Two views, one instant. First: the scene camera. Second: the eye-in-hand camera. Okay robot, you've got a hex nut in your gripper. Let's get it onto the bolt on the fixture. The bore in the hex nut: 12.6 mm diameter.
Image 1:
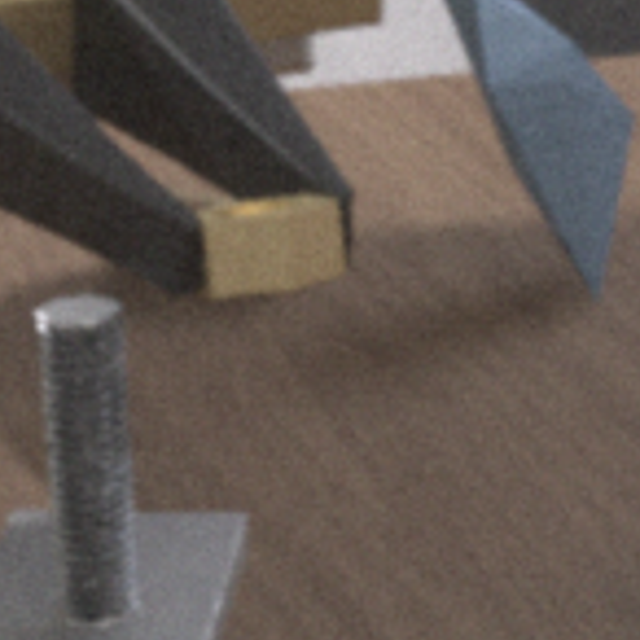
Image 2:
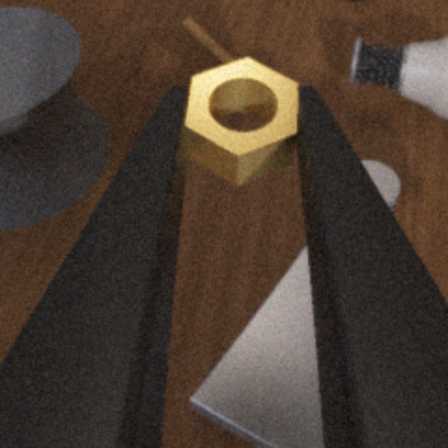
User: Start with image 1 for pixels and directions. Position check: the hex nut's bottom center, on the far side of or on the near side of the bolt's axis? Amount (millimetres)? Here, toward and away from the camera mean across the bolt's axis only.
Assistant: 0.6 mm to the far side

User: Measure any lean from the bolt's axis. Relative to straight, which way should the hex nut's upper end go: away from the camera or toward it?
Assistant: Its upper end should go toward the camera.

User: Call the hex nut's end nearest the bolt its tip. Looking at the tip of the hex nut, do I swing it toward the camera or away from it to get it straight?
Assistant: Away

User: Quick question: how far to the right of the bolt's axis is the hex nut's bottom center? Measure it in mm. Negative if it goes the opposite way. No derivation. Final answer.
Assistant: 25.2

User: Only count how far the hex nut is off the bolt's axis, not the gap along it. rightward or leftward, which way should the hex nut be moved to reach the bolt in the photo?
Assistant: leftward

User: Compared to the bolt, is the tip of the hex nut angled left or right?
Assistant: Right.

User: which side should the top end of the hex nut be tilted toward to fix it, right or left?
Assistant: right

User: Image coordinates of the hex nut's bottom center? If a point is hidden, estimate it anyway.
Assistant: [265, 283]

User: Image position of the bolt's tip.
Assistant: [80, 309]

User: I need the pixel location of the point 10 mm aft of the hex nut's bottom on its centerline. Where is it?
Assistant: [256, 210]

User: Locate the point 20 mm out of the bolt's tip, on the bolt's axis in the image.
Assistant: [71, 164]

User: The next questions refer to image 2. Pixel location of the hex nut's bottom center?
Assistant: [242, 137]

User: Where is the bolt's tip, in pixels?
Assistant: [369, 181]

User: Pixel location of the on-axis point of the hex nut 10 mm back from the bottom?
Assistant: [243, 104]

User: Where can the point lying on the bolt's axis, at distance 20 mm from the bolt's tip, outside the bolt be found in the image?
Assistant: [386, 97]

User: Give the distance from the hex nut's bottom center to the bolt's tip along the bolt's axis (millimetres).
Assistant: 2.2

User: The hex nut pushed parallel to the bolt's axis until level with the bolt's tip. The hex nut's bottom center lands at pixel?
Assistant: [242, 146]

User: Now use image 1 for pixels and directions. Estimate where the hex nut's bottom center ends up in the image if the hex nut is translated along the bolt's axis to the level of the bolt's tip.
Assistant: [265, 299]

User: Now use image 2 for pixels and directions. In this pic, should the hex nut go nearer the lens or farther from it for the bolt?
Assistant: Nearer
